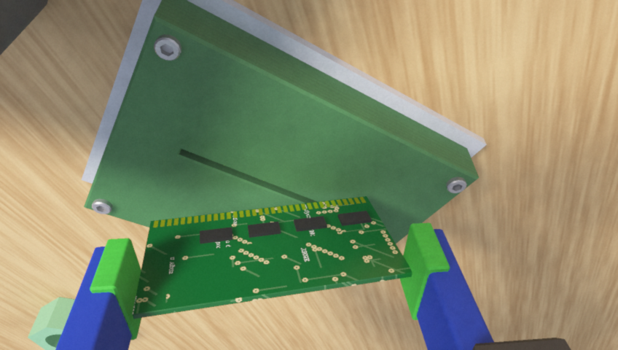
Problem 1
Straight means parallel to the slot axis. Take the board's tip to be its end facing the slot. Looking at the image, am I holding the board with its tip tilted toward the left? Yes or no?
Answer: Yes
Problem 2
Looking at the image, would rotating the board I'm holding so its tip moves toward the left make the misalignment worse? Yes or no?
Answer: Yes
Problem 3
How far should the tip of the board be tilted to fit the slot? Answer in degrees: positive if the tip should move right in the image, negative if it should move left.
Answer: +9°
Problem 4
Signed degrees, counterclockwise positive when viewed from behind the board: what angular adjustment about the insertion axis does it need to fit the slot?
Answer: -30
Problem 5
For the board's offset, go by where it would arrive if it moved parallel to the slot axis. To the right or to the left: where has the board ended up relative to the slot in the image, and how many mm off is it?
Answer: To the left, 5.7 mm
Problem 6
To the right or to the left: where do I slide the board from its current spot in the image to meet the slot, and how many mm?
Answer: To the right, 5.7 mm
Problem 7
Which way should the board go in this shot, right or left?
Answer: It should go right.
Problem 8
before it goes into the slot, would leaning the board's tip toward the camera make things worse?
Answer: no
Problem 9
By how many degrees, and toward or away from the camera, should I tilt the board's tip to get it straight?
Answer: 17 degrees, toward the camera.
